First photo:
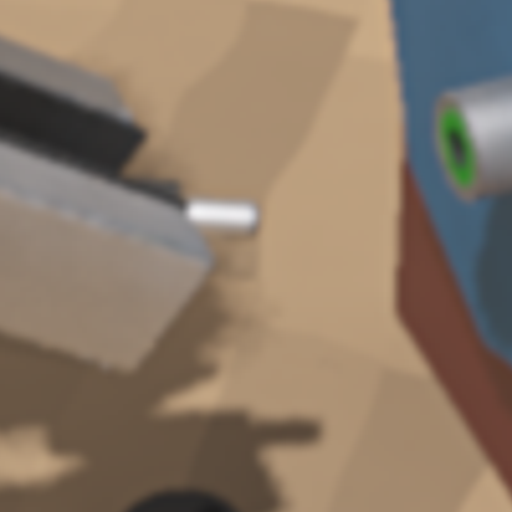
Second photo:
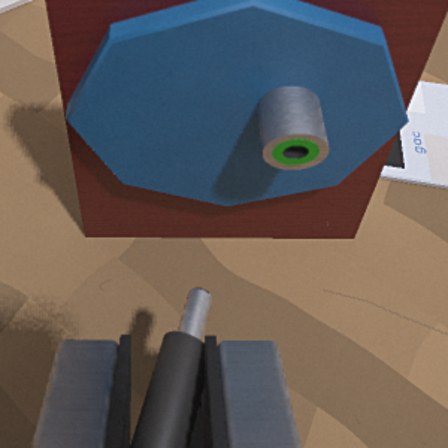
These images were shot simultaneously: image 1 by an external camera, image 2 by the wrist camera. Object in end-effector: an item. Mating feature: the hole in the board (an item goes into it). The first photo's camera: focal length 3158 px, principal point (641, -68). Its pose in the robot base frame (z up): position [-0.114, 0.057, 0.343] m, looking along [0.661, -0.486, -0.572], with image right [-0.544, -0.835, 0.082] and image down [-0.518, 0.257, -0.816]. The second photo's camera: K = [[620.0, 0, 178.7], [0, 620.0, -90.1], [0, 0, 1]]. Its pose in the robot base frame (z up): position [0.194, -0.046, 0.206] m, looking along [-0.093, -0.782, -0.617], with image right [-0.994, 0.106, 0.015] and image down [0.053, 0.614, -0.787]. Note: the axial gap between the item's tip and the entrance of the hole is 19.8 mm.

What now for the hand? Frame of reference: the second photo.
Tilt the item's rear end 16.4° right and 10.0° away from the camera, pivoting on its tip. Shift the item 23.1 mm right and 19.8 mm towards the camera. Then slide it straight in.
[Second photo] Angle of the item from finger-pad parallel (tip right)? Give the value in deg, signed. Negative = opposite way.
+17.5
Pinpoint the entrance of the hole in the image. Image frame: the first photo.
(457, 148)
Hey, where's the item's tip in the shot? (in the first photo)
(256, 221)
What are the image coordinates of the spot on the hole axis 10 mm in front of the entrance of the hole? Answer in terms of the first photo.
(387, 165)
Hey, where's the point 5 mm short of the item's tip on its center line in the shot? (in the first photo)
(220, 219)
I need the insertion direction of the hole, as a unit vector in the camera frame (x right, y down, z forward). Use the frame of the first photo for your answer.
[0.89, -0.20, 0.41]
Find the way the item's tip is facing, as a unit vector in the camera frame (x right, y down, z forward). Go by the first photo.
[0.96, 0.08, 0.25]
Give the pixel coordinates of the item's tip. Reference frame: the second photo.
(201, 292)
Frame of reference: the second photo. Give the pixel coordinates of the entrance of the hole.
(295, 152)
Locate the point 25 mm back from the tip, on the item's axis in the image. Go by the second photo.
(165, 427)
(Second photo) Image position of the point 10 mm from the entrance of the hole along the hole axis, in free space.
(302, 196)
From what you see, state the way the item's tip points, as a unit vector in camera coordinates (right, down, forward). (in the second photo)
[0.30, -0.48, 0.83]
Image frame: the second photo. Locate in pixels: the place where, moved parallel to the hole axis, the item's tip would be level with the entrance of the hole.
(199, 202)
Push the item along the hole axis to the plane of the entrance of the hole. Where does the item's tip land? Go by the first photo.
(389, 187)
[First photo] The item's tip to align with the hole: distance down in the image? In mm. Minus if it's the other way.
-2.9
